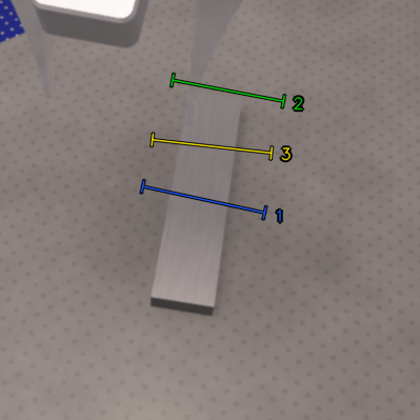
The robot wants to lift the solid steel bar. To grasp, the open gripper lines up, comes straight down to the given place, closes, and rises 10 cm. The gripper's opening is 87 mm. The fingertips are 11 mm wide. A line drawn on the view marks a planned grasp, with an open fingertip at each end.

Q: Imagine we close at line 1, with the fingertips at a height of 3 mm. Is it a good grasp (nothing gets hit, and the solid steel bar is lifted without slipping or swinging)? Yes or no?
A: Yes
